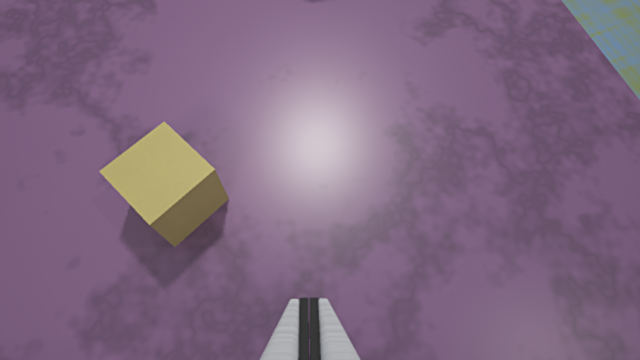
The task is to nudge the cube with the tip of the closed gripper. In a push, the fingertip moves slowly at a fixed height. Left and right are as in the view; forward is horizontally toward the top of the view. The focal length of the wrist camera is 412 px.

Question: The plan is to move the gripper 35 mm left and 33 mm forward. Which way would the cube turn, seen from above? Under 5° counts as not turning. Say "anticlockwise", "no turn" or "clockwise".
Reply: no turn
